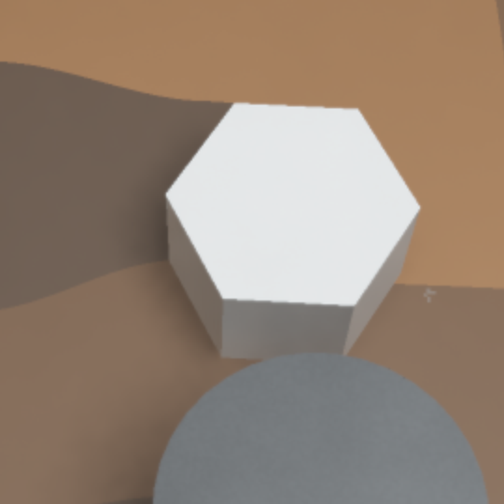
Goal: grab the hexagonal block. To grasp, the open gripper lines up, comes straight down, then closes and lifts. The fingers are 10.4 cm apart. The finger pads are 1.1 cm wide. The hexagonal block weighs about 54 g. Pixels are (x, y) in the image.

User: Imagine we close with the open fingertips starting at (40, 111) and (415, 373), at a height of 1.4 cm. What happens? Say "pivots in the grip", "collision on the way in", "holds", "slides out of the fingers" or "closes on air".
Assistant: holds
